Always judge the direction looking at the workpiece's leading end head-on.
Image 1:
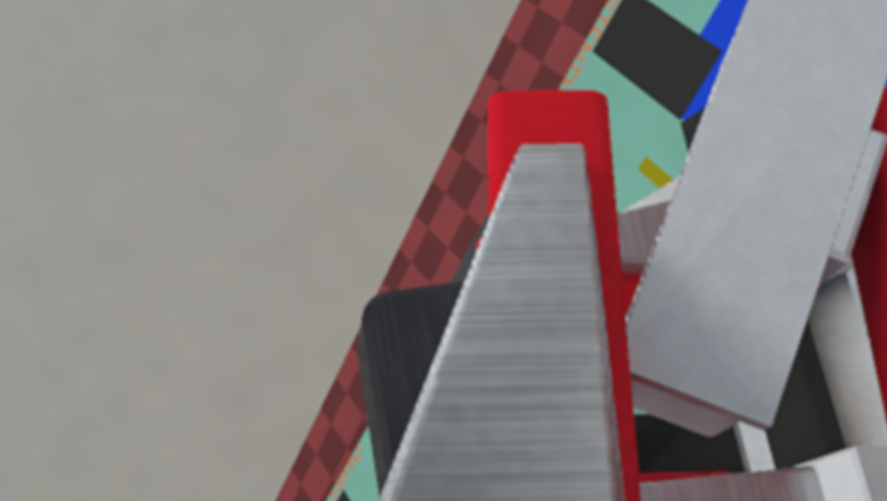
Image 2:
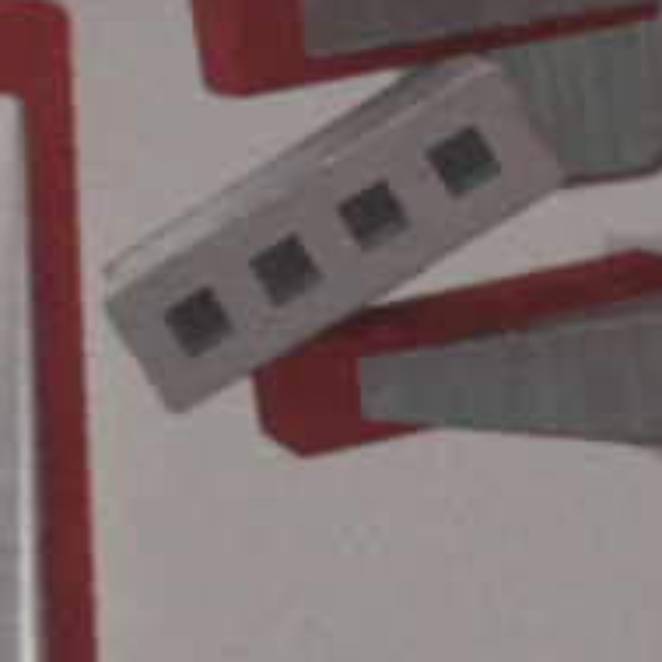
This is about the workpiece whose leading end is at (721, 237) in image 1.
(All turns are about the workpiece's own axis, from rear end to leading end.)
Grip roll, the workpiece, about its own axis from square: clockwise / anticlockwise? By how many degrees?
23° anticlockwise
